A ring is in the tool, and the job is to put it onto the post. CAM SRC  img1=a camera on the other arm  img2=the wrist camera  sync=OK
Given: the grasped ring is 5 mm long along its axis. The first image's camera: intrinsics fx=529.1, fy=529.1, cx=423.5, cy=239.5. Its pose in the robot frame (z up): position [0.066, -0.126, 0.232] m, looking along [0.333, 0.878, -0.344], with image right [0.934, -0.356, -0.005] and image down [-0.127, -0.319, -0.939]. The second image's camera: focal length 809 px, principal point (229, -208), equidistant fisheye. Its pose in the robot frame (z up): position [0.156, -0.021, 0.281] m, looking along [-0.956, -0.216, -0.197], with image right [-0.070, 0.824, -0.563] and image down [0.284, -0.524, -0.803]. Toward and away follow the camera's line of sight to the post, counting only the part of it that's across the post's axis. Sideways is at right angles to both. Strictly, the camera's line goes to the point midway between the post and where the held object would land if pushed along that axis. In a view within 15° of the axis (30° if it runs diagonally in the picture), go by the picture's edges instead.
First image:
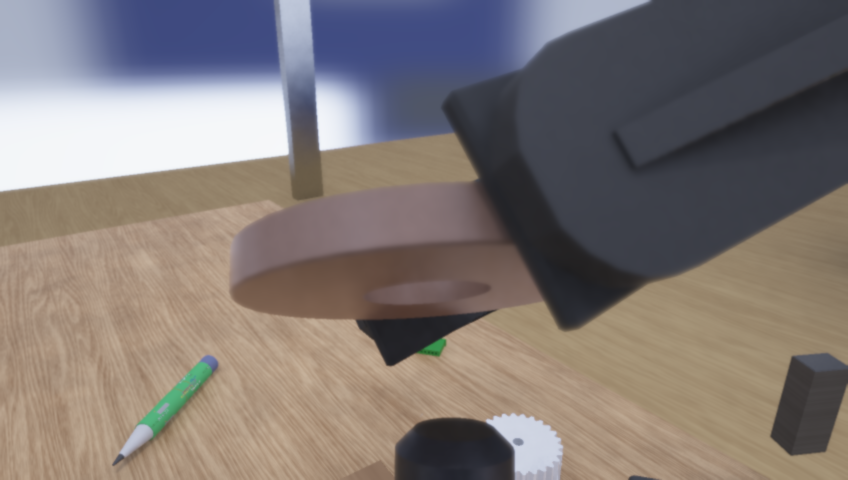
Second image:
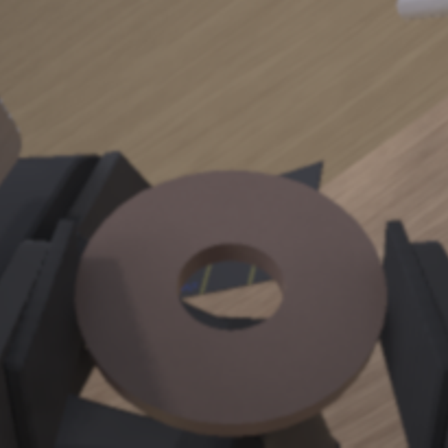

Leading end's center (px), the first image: (427, 293)
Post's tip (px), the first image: (454, 428)
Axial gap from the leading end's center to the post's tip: 14.9 mm
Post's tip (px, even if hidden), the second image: (253, 365)
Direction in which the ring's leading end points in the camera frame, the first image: [0.07, 0.96, -0.27]
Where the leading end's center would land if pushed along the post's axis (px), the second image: (252, 346)
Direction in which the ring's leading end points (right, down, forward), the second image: [0.00, 0.91, 0.42]
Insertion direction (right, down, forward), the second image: [0.22, 0.89, 0.41]
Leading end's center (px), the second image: (230, 302)
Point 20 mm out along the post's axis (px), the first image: (455, 247)
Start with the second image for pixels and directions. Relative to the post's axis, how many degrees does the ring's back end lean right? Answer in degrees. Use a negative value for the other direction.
11.8
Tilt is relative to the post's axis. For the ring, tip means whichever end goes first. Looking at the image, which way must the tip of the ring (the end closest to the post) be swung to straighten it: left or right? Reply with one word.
right
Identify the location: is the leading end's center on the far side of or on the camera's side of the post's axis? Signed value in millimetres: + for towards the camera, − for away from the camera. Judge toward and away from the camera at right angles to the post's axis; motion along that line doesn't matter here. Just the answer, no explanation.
-3.1
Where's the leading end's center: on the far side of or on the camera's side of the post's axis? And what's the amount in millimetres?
Far side, 3.1 mm
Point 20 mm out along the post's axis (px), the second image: (221, 306)
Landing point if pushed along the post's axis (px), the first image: (426, 431)
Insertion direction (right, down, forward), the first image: [-0.01, 1.00, -0.06]
